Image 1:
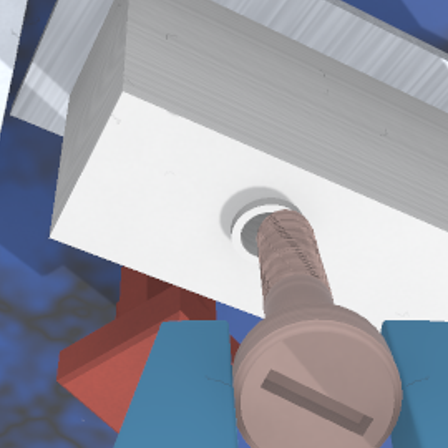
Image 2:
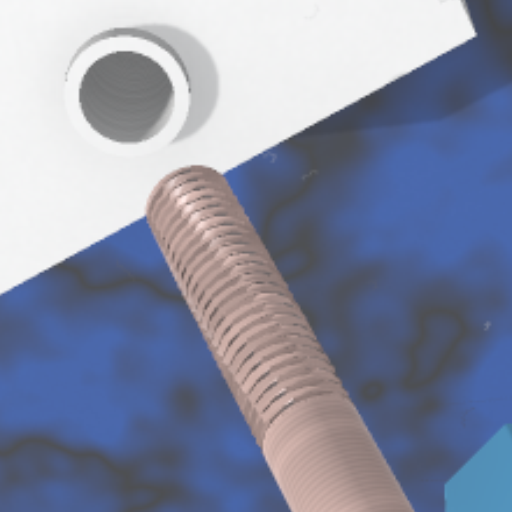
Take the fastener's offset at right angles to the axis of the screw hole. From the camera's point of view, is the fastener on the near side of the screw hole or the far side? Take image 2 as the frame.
The far side.
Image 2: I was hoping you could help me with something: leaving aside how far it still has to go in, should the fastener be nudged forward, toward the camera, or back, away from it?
forward
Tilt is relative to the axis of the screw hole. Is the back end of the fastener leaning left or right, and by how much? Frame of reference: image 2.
Right, 20°
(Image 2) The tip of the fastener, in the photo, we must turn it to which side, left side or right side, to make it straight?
right
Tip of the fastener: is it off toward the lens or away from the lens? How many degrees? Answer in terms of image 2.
Toward the lens, 8°
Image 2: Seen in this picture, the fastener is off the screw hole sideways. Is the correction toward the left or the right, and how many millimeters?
Toward the left, 6 mm
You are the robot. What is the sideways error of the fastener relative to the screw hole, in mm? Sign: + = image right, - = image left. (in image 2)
+6 mm
